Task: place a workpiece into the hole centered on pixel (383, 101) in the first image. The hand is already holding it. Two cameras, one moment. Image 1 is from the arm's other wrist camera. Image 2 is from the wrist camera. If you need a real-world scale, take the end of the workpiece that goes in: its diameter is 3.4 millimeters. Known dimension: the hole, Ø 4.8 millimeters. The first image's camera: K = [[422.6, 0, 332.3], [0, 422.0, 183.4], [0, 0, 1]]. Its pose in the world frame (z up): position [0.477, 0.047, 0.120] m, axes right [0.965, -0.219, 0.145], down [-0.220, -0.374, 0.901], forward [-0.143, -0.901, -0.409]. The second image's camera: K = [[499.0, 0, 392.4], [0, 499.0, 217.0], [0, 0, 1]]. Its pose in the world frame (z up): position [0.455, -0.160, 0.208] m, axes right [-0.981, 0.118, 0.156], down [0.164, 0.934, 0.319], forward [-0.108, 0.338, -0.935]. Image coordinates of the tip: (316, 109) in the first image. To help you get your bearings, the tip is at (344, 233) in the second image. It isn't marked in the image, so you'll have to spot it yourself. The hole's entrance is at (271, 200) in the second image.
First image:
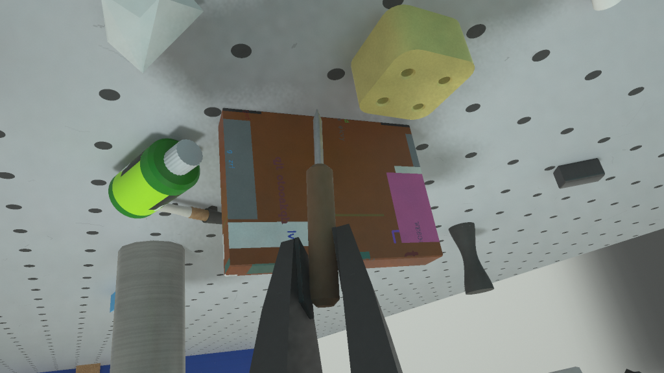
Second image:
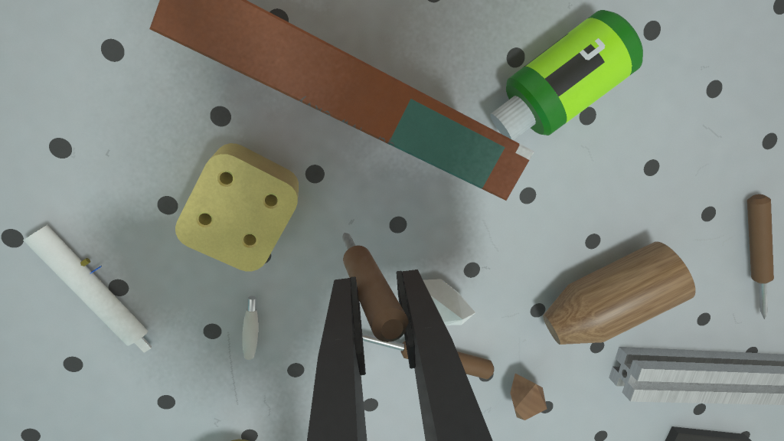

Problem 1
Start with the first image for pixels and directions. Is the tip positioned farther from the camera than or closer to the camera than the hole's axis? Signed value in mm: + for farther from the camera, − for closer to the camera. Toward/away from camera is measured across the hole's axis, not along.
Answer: -13.9

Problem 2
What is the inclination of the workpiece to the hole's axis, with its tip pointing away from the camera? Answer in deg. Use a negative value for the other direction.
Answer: -1

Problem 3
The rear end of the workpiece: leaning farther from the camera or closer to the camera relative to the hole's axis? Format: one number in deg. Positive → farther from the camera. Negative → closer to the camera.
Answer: 1

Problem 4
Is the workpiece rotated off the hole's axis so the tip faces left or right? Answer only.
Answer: right
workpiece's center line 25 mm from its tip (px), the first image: (319, 167)
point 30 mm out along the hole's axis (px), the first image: (397, 164)
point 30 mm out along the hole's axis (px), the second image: (264, 227)
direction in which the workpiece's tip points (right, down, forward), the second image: [-0.25, -0.30, 0.92]
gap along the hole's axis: 6.3 mm
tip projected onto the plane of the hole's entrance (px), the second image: (343, 227)
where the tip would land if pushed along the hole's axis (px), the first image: (314, 96)
